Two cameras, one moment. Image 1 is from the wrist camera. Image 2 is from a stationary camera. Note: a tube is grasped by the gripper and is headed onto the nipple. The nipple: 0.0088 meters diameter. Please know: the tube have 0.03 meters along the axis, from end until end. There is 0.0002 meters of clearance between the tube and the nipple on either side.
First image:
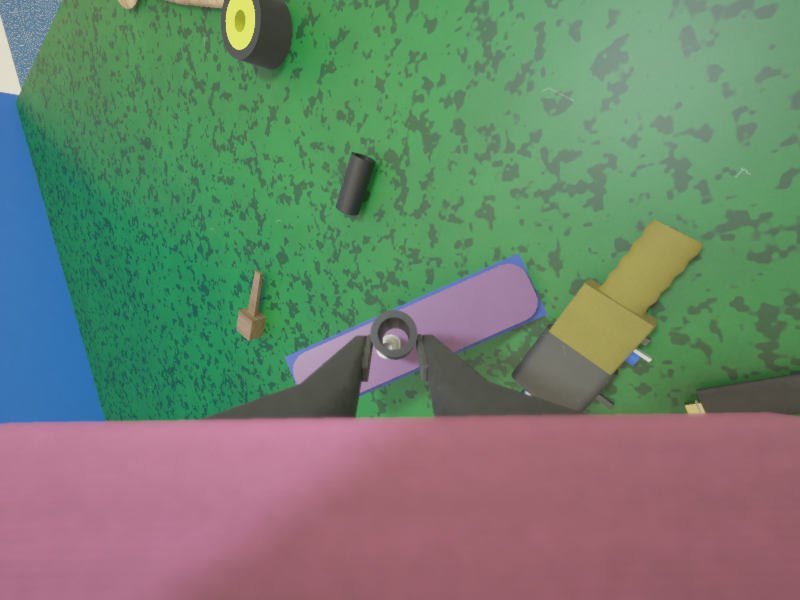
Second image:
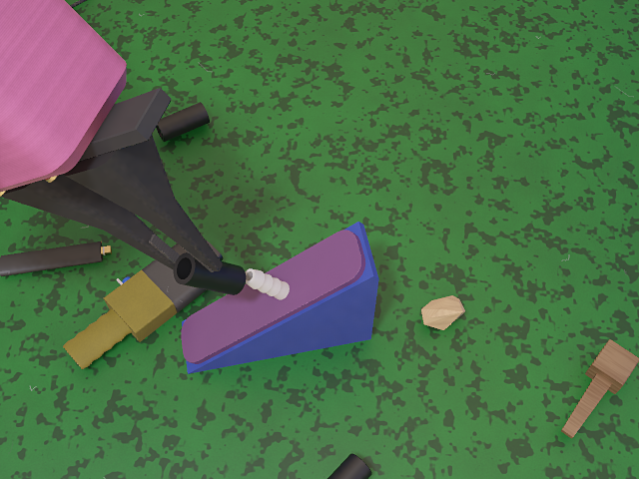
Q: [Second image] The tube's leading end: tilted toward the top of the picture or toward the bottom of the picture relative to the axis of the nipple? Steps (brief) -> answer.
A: Leading end at (235, 280)
20 mm back along its center line: (201, 272)
If it were straight, that would be at (204, 266)
The difference has a component of 6.1 px toward the bottom of the picture
At about 2.38 px/mm, that's 6.1 / 2.38 = 2.6 mm
Its rear end leans asin(2.6 / 20) = 7° that way, so its leading end points toward the top of the picture
So: up
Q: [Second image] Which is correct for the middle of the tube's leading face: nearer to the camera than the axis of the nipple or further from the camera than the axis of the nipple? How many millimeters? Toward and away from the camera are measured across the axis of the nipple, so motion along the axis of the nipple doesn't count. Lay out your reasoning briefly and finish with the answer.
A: Leading end at (235, 280), nipple at (249, 276)
Gap along the axis ≈ 4.1 mm
Pushed straight on, it lands at (241, 283)
Its miss has a component of 3.9 px further from the camera
Scale that way ≈ 1.58 px/mm
Offset = 3.9 / 1.58 = 2.5 mm
So: further, 2.5 mm
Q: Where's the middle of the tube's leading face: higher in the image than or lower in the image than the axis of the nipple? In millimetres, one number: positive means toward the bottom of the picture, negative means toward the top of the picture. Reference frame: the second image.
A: +4.1
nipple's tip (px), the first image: (386, 348)
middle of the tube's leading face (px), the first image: (395, 341)
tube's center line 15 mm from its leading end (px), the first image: (394, 337)
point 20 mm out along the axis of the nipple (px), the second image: (218, 262)
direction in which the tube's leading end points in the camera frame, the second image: [0.63, 0.20, 0.75]
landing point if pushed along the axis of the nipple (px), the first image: (396, 340)
